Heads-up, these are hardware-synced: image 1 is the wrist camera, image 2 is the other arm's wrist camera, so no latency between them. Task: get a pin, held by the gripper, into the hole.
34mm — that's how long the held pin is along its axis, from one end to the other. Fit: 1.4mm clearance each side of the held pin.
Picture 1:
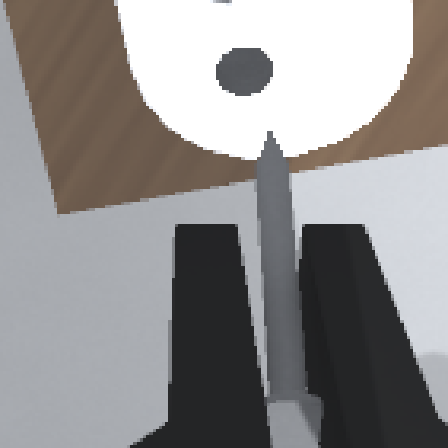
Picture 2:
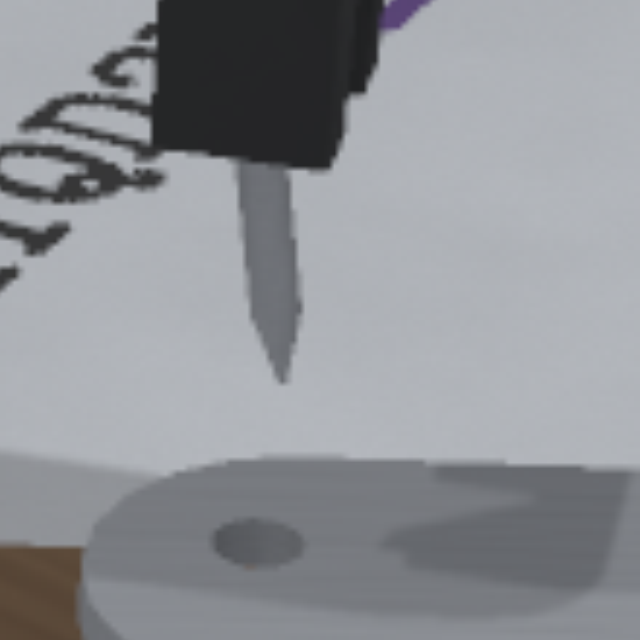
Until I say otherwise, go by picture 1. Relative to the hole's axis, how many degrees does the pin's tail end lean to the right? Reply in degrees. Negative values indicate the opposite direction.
-5

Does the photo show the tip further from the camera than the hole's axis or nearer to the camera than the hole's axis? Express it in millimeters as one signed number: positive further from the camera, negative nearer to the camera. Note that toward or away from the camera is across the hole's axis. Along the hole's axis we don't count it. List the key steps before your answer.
Picture 1: tip at (269, 132), hole at (244, 71)
Picture 2: tip at (283, 383), hole at (258, 543)
Let g be the gap along the axis, d the offset away from picture 1's camera, and s the offset to the right in picture 1
s ≈ 1.3 mm
In picture 1 it looks 6.0 mm out along the axis: 0.54 g + 0.84 d = 6.0
In picture 2 it looks 9.8 mm out along the axis: 0.86 g - 0.02 d - 0.51 s = 9.8
Solving: g = 12.2 mm, d = -0.7 mm
Answer: -0.7

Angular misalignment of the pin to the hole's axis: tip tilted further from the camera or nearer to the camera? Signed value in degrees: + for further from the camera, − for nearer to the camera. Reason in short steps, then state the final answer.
If it were straight, the pin would be seen about 35° from end-on
It's seen about 44° from end-on
Its tail end leans 44 - 35 = 9° further from the camera, so its tip points nearer to the camera
Answer: -9
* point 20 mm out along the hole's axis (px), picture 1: (266, 189)
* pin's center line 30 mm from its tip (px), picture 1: (287, 391)
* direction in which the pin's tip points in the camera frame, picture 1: [0.05, -0.58, 0.82]
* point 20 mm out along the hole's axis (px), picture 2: (283, 258)
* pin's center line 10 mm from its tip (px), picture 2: (268, 233)
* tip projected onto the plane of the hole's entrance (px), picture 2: (267, 554)
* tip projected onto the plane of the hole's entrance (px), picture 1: (256, 63)
